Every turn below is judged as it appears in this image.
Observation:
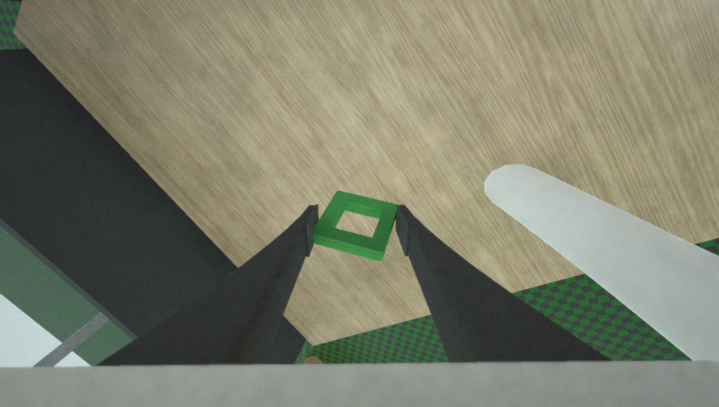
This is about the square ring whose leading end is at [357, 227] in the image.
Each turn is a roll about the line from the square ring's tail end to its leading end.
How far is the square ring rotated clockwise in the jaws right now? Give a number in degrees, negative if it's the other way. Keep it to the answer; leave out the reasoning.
18
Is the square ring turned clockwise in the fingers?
yes
